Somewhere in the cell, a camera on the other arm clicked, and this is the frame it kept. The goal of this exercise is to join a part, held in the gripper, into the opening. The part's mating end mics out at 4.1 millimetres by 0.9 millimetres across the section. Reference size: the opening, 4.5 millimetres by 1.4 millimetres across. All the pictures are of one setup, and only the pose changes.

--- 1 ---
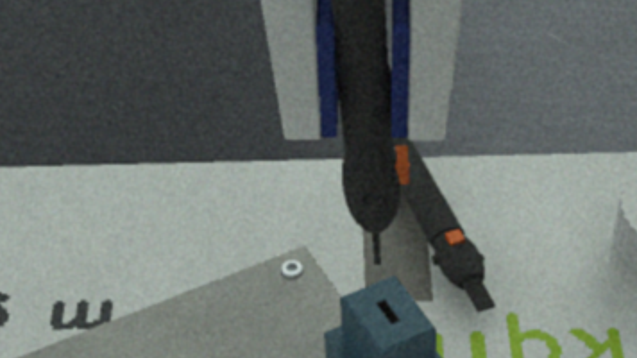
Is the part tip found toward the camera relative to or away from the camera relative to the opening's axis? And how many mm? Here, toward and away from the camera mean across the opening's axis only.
Away, 0.2 mm

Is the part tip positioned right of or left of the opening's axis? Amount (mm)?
Left, 1.4 mm

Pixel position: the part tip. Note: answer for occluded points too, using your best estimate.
(377, 253)

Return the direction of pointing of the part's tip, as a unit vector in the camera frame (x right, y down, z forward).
[0.03, 0.51, 0.86]

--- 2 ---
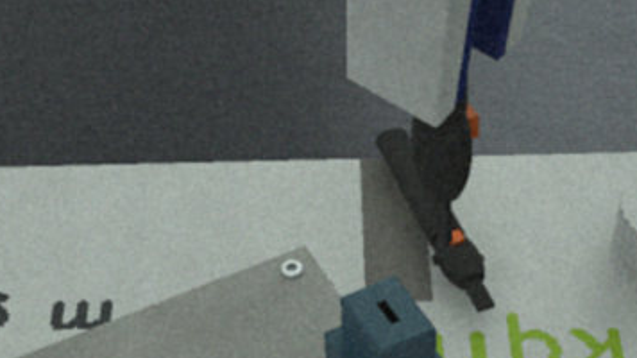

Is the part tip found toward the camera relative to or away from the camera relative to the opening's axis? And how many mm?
Away, 3.8 mm

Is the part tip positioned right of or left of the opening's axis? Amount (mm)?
Right, 7.5 mm

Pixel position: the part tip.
(443, 236)

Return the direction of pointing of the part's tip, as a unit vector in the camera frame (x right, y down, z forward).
[0.03, 0.67, 0.74]

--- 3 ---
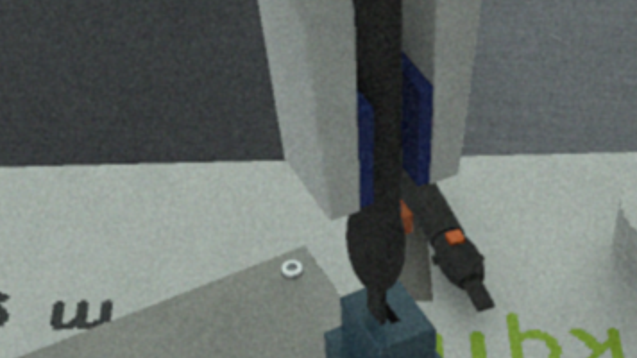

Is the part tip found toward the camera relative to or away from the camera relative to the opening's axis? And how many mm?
Toward, 0.9 mm

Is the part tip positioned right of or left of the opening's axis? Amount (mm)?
Left, 1.7 mm

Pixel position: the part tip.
(376, 315)

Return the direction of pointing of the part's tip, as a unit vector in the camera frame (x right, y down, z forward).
[-0.01, 0.61, 0.79]

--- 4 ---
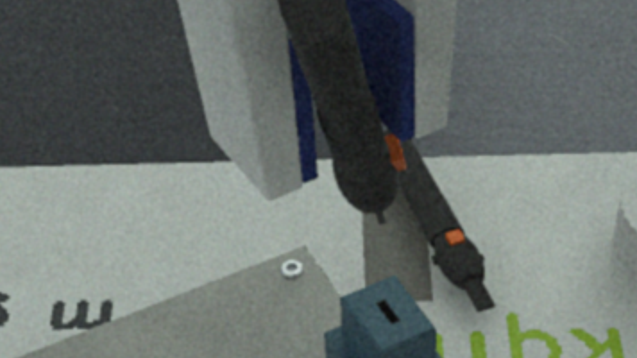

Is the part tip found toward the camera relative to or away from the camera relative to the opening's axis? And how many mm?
Toward, 0.4 mm

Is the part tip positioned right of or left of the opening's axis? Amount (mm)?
Left, 1.2 mm

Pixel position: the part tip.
(378, 210)

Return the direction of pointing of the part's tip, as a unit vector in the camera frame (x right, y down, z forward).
[0.08, 0.17, 0.98]

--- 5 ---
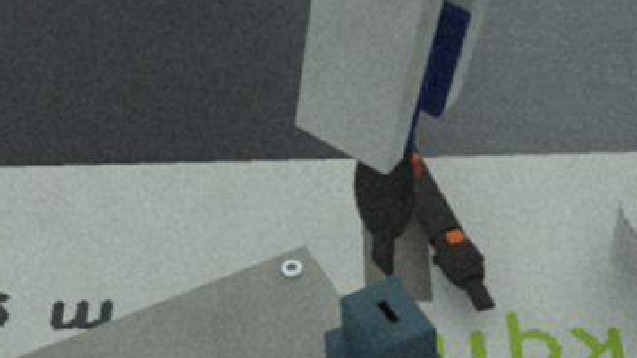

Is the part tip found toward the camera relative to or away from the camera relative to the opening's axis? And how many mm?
Away, 3.6 mm

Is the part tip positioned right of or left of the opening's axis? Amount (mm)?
Left, 0.8 mm

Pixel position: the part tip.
(382, 267)

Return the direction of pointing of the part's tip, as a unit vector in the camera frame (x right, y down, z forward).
[-0.04, 0.62, 0.78]

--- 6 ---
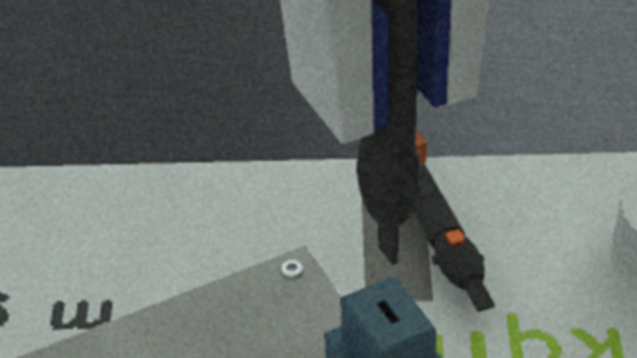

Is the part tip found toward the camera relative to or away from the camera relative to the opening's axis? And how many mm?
0.0 mm

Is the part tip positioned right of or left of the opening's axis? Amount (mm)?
0.0 mm

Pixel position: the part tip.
(388, 255)

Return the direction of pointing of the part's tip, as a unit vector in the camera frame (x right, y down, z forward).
[-0.01, 0.61, 0.79]

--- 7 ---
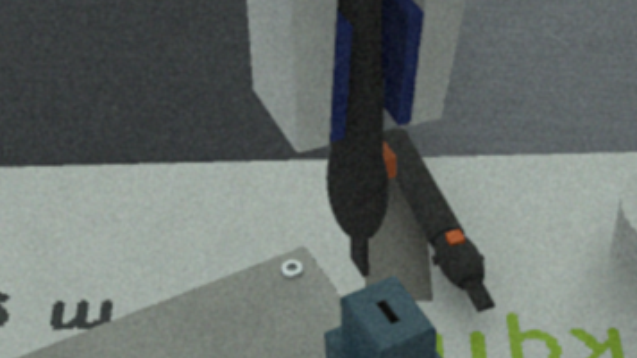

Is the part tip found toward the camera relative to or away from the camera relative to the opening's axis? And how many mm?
Toward, 0.9 mm

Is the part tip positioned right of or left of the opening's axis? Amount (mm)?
Left, 3.9 mm

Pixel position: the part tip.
(359, 267)

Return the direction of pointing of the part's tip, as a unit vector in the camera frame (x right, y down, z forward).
[-0.01, 0.61, 0.79]

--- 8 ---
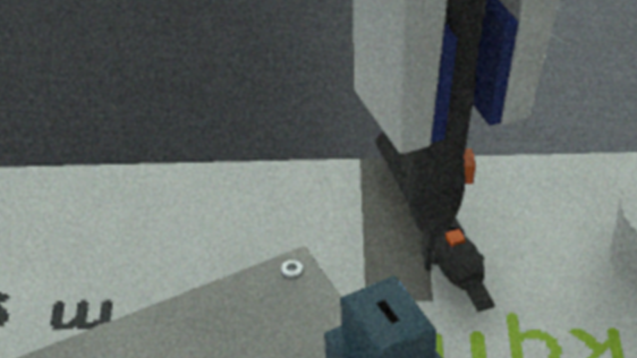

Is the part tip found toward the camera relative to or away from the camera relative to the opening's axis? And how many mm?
Away, 4.8 mm

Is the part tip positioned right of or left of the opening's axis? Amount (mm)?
Right, 5.3 mm

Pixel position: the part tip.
(426, 261)

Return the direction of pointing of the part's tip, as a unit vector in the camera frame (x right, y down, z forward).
[-0.08, 0.61, 0.79]
